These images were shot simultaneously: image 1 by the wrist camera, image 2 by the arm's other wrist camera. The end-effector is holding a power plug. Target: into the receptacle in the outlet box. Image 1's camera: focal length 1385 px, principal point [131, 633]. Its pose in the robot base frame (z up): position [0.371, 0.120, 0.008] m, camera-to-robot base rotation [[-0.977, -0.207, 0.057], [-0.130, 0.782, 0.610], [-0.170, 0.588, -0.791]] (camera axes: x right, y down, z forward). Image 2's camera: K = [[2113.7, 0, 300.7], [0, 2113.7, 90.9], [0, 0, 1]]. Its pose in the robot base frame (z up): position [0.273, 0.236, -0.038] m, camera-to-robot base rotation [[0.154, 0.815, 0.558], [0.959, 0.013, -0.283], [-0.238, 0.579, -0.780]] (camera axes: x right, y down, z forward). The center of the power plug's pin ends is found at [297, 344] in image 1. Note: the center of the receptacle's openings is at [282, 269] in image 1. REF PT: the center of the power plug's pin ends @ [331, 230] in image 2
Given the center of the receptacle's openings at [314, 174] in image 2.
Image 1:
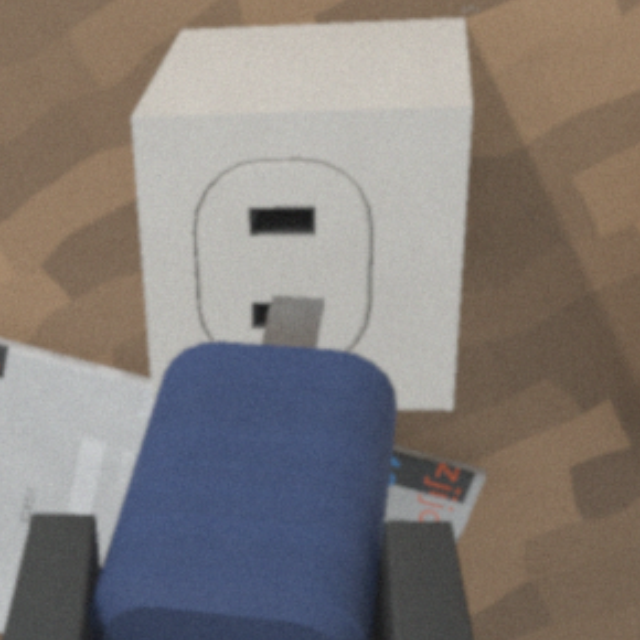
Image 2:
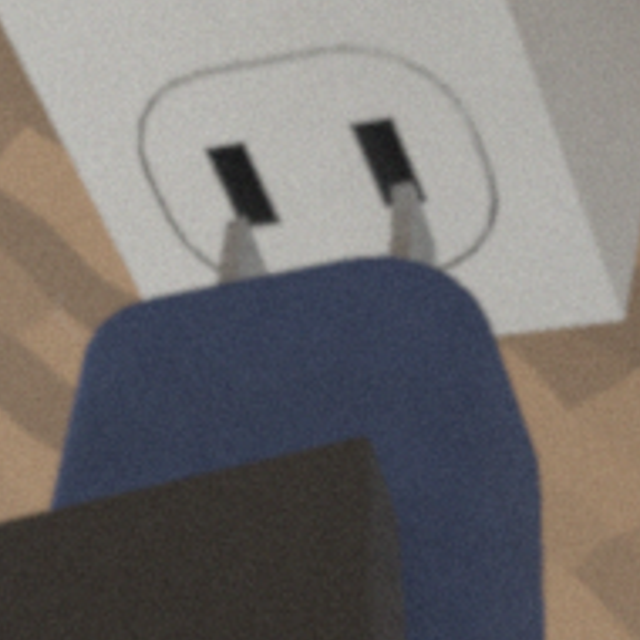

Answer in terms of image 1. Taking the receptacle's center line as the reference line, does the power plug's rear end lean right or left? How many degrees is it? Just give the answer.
1 degree left

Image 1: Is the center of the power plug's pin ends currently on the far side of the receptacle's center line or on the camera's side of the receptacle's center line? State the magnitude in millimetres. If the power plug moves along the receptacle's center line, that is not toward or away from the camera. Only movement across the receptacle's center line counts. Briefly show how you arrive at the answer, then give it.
Image 1: tip at [297, 344], receptacle at [282, 269]
Image 2: tip at [331, 230], receptacle at [314, 174]
Let g be the gap along the axis, d the offset away from image 1's camera, and s the offset to the right in image 1
s ≈ 3.7 mm
In image 1 it looks 8.5 mm out along the axis: 0.37 g + 0.93 d - 0.02 s = 8.5
In image 2 it looks 3.4 mm out along the axis: 0.65 g - 0.33 d - 0.68 s = 3.4
Solving: g = 11.5 mm, d = 4.7 mm
Answer: 4.7 mm to the far side

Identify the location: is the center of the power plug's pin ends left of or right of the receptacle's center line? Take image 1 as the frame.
Right

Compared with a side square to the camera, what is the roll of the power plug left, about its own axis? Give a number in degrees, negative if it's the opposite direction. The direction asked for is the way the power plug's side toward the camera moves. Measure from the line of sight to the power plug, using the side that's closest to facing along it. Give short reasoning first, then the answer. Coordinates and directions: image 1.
Across its tip, its midline runs from [272, 342] to [322, 346]
Square to the camera, that would run from [272, 339] to [322, 349]
So it's rolled about 8° left
Answer: 8

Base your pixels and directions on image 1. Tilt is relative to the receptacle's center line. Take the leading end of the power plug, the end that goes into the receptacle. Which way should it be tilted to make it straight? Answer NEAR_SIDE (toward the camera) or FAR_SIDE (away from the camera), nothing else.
FAR_SIDE

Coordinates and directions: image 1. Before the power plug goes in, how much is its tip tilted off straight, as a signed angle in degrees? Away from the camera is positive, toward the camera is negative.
-10°

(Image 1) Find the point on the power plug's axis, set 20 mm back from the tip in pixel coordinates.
[276, 443]

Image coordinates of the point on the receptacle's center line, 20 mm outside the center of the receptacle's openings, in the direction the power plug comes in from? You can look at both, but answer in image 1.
[268, 333]

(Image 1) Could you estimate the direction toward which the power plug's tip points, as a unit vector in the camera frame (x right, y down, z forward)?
[0.20, -0.71, 0.67]

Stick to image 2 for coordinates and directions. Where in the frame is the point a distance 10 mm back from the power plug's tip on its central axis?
[323, 322]

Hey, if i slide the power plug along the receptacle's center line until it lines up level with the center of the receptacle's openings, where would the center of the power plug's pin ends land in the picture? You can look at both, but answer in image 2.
[365, 138]

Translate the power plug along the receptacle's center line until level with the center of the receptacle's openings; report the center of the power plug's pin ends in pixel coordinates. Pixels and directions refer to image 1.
[303, 307]
